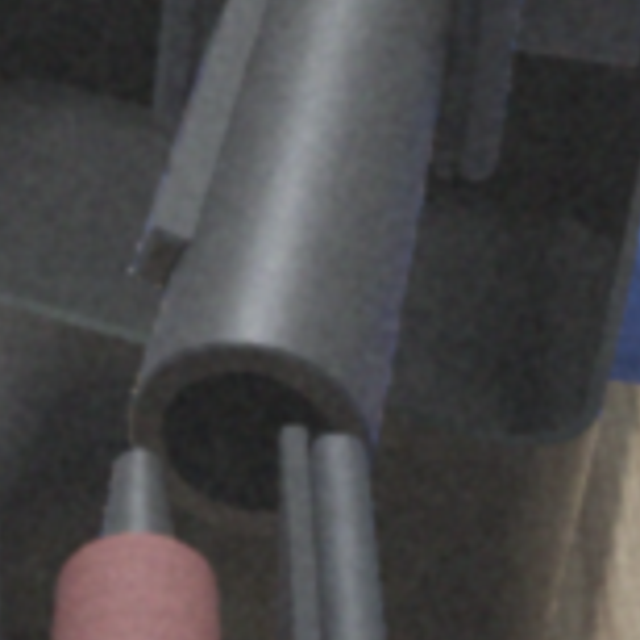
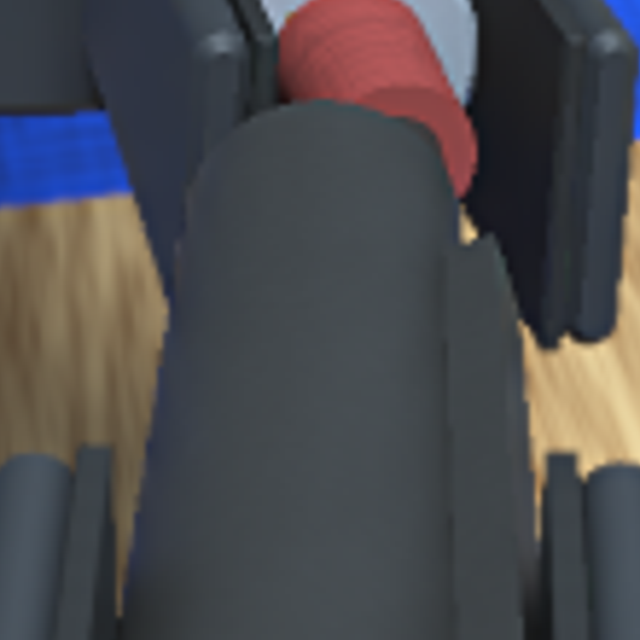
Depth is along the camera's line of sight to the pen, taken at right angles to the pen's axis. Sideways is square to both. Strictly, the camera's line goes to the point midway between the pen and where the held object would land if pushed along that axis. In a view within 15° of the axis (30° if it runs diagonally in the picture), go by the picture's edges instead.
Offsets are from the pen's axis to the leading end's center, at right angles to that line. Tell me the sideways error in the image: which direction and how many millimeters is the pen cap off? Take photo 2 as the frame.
Left, 5.2 mm

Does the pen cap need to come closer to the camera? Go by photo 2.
No.

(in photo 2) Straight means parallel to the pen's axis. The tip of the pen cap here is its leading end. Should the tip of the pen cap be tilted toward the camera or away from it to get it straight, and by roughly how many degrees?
Toward the camera, 6.0°

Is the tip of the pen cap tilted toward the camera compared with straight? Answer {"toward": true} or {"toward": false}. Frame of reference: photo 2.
{"toward": false}

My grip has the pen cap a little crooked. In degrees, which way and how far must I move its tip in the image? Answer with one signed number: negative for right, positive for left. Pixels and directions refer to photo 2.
9.8°

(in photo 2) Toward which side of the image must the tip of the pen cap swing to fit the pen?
Left

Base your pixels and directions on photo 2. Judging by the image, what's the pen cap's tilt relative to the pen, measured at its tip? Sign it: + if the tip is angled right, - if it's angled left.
9.8°
